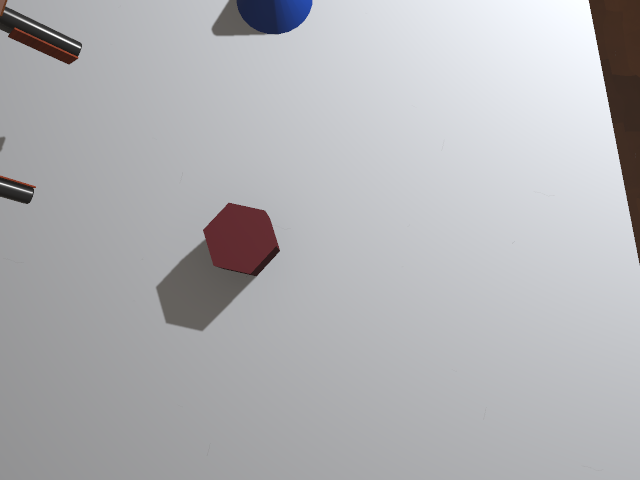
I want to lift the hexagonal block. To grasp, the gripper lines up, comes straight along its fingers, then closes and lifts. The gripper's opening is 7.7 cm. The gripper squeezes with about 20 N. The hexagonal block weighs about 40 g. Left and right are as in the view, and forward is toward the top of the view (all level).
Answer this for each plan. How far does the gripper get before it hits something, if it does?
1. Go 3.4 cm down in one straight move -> All the way
